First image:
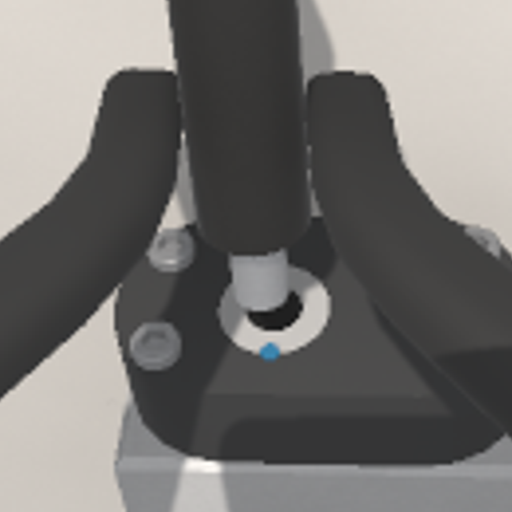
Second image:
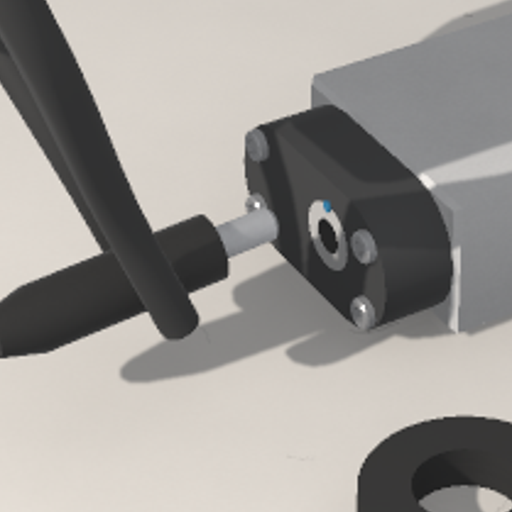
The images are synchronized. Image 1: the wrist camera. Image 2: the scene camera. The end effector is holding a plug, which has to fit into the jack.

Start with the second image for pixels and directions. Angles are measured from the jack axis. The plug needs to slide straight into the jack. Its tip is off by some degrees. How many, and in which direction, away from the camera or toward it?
4 degrees, toward the camera.
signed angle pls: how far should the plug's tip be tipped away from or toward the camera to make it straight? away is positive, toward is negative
+4°
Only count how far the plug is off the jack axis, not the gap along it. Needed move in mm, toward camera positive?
-3.9 mm
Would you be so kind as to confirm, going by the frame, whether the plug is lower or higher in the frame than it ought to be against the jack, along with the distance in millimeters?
Higher, 5.0 mm
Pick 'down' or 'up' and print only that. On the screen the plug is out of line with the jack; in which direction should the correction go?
down
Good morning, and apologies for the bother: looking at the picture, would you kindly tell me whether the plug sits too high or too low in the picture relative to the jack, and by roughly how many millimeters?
Too high, by 5.0 mm
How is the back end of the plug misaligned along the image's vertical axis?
Tilted down
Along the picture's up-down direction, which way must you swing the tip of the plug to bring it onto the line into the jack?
Downward
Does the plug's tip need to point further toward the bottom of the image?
Yes
